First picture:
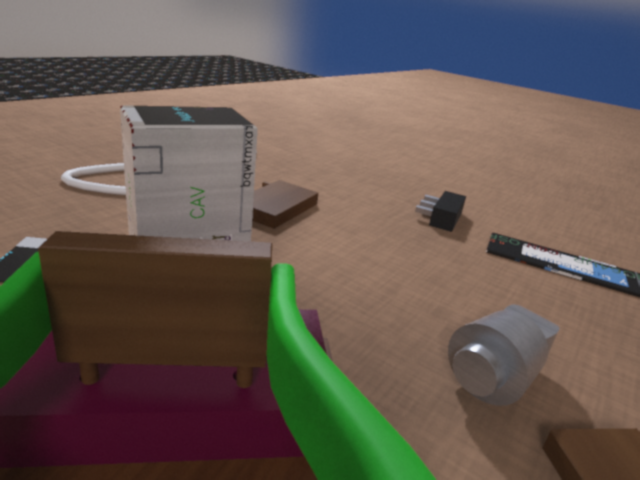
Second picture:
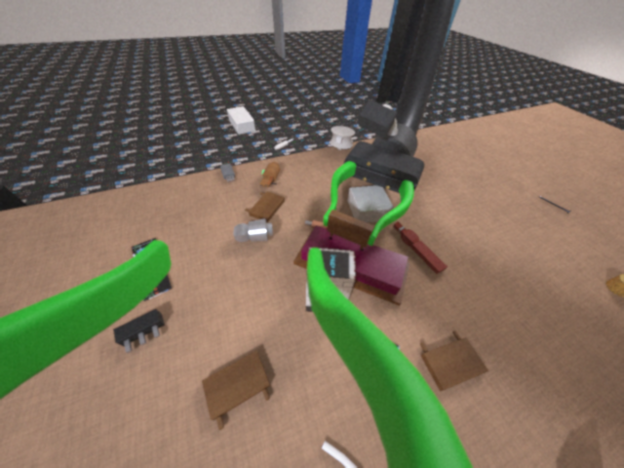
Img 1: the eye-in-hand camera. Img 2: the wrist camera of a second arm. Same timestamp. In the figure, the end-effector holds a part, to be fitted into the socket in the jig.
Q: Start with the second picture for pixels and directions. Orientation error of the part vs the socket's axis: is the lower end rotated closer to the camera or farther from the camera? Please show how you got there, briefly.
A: If it were straight, the part would be seen about 39° from end-on
It's seen about 36° from end-on
Its upper end leans 39 - 36 = 3° closer to the camera, so its lower end points farther from the camera
Answer: Farther
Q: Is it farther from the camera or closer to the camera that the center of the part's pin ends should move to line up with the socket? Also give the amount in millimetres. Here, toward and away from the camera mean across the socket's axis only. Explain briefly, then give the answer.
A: The second picture: lower end at (346, 241), socket at (346, 243)
The first picture: lower end at (169, 382), socket at (167, 375)
Let g be the gap along the axis, d the offset away from the second picture's camera, and s the offset to the right in the second picture
s ≈ -0.4 mm
In the second picture it looks 2.9 mm out along the axis: 0.62 g + 0.78 d = 2.9
In the first picture it looks -1.7 mm out along the axis: 0.73 g - 0.68 d + 0.01 s = -1.7
Solving: g = 0.7 mm, d = 3.2 mm
Answer: Closer, 3.2 mm
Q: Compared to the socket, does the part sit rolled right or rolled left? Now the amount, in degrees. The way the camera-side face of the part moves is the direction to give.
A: Left, 4°
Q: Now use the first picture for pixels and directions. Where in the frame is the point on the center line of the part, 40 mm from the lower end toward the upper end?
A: (162, 245)
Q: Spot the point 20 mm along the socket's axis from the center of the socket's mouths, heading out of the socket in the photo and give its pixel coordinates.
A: (165, 315)
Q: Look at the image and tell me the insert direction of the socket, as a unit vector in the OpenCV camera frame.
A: [-0.12, 0.88, 0.45]
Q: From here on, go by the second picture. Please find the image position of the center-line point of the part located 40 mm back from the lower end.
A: (351, 220)
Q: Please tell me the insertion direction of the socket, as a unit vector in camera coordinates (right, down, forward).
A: [-0.04, 0.64, 0.77]
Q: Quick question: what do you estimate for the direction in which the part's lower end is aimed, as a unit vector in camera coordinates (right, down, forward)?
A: [-0.04, 0.60, 0.80]
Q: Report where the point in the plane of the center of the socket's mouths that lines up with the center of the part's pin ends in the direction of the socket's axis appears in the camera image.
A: (346, 241)
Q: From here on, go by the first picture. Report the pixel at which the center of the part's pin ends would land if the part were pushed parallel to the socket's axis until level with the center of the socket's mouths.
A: (169, 384)
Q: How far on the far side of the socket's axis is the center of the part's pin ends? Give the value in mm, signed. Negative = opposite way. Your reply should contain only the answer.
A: -3.2
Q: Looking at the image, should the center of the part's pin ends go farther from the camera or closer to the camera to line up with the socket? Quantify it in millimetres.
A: Farther, 3.2 mm
